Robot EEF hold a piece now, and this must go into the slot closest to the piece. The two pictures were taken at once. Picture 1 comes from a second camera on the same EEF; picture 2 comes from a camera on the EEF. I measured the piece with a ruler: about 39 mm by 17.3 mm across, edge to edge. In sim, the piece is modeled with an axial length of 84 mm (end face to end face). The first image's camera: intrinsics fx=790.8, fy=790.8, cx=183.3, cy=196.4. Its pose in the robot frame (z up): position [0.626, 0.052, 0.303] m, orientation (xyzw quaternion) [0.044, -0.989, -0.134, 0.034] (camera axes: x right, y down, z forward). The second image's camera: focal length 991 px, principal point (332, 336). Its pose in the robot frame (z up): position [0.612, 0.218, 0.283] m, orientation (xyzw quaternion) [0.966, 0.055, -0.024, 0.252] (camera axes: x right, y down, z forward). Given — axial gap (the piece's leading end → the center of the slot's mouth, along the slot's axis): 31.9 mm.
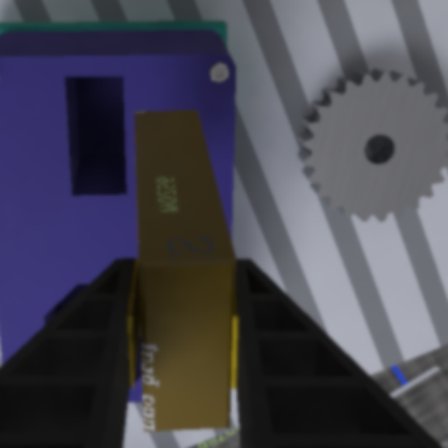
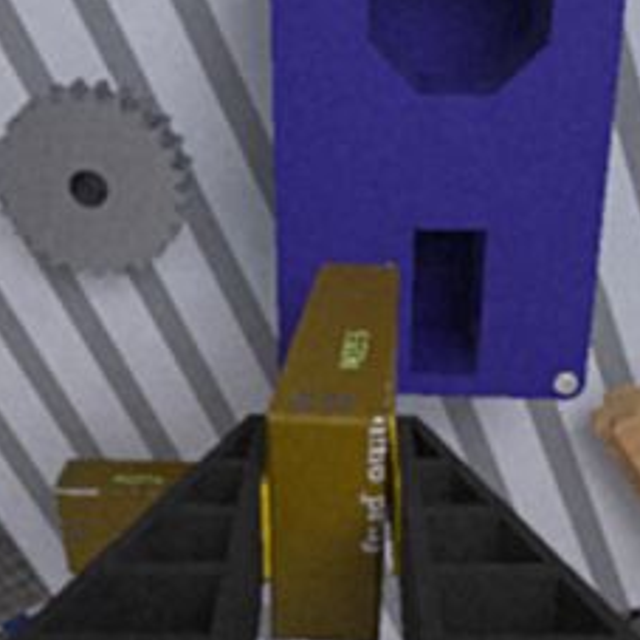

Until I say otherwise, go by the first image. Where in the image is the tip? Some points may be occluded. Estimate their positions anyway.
(166, 174)
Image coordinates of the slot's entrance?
(96, 137)
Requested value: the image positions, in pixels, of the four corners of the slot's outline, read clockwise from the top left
(64, 76), (123, 75), (127, 194), (71, 195)
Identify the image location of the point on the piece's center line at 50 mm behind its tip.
(177, 262)
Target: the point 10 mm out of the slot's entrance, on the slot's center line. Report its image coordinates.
(95, 147)
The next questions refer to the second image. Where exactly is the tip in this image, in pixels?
(359, 345)
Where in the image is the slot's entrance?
(446, 304)
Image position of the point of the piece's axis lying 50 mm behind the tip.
(342, 439)
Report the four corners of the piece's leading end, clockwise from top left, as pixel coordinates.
(325, 266), (395, 268), (391, 421), (325, 418)
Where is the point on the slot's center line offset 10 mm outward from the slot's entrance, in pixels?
(448, 318)
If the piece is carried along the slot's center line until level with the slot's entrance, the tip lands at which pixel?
(365, 298)
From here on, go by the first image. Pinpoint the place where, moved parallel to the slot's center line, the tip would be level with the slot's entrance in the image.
(162, 139)
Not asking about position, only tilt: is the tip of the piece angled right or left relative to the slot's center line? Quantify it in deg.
left, 1°
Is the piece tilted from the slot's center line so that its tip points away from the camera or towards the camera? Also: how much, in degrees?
towards, 3°
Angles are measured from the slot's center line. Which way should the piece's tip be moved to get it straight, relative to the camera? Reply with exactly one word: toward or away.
away
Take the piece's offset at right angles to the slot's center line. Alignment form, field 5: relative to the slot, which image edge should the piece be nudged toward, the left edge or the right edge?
Left edge
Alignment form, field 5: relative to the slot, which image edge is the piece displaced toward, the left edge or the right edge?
Right edge
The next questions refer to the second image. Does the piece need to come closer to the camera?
No.
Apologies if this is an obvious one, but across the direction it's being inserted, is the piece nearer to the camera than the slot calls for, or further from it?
nearer
